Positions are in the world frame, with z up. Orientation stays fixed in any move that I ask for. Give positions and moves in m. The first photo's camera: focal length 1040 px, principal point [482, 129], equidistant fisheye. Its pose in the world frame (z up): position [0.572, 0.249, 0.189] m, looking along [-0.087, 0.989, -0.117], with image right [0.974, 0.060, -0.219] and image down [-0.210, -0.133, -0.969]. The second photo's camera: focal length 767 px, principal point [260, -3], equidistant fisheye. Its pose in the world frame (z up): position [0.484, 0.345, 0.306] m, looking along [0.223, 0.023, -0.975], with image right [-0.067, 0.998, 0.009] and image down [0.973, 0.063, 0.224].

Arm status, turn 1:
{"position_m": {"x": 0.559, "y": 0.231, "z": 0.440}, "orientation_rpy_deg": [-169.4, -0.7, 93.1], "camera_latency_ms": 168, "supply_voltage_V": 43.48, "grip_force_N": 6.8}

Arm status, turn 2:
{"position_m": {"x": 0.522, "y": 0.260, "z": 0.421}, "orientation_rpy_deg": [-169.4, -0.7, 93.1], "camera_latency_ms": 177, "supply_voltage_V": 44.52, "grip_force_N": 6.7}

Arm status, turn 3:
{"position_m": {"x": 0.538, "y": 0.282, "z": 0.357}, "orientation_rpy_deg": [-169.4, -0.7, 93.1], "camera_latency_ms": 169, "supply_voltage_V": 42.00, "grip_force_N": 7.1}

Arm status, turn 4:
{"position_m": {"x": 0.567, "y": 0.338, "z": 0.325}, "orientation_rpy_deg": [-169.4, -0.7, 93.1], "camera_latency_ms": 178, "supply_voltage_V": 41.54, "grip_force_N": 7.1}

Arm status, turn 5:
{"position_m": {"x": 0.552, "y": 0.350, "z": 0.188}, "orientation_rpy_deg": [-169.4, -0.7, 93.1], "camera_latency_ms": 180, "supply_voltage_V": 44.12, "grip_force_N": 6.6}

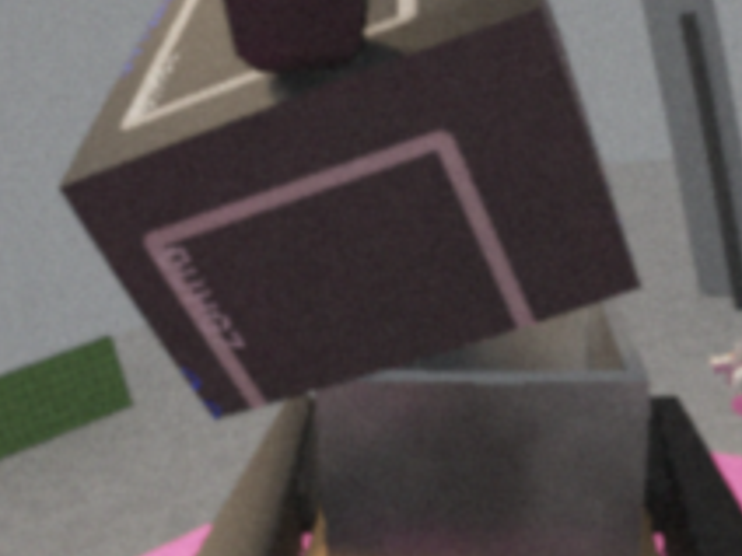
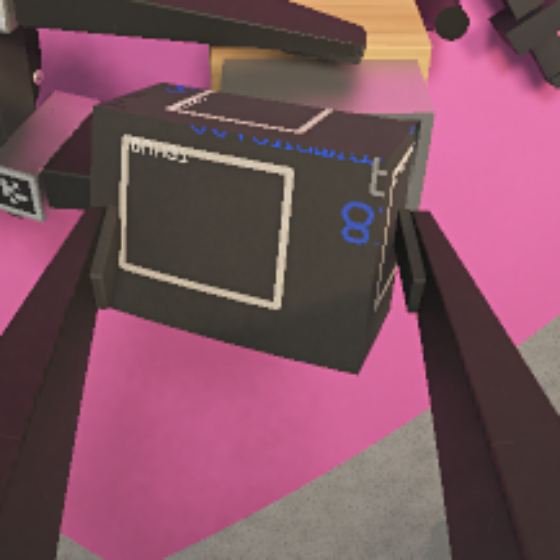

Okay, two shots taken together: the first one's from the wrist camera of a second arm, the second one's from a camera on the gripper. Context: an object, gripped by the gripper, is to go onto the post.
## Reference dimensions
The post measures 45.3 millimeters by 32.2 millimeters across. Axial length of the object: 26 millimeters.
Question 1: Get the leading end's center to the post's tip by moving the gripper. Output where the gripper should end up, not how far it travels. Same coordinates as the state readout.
{"x": 0.555, "y": 0.361, "z": 0.171}
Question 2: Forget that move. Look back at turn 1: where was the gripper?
{"x": 0.559, "y": 0.231, "z": 0.440}
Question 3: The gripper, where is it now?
{"x": 0.552, "y": 0.350, "z": 0.188}
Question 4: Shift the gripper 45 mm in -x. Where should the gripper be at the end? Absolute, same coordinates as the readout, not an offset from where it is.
{"x": 0.507, "y": 0.350, "z": 0.188}
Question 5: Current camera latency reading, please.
180 ms
